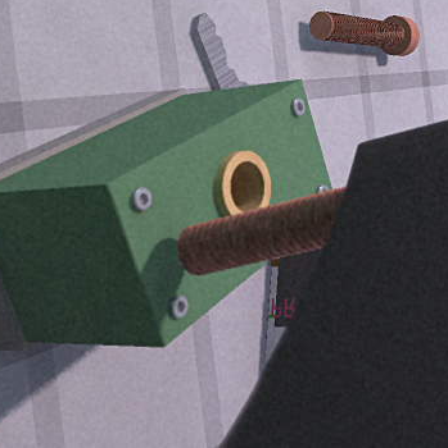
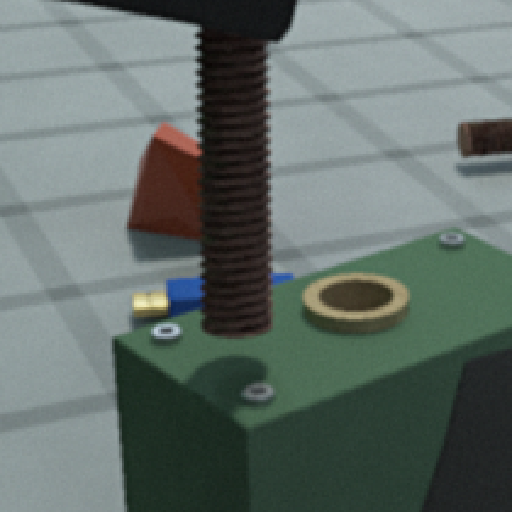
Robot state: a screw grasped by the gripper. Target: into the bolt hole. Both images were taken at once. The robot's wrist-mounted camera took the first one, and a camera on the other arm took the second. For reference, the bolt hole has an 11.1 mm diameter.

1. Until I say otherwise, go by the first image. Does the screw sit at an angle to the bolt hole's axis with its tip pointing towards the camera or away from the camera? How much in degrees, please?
Towards, 3°
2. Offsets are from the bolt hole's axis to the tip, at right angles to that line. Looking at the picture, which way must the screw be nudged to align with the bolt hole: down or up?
Up
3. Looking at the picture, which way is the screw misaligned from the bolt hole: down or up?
Down
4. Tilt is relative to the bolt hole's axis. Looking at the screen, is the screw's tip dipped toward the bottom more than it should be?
Yes
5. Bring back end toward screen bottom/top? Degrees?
Toward screen bottom, 9°
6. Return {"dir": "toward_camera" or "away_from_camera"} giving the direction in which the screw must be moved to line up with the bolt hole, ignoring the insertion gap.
{"dir": "away_from_camera"}
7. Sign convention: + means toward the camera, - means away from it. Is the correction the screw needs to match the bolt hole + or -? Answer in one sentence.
The correction is -.
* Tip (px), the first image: [194, 250]
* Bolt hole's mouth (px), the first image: [247, 187]
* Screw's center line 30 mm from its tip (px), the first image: [326, 219]
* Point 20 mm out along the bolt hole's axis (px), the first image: [325, 181]
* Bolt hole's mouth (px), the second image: [356, 295]
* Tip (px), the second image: [237, 328]
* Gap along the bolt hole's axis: 3.2 mm
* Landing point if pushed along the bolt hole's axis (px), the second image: [238, 349]
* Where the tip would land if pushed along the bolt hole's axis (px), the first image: [181, 251]
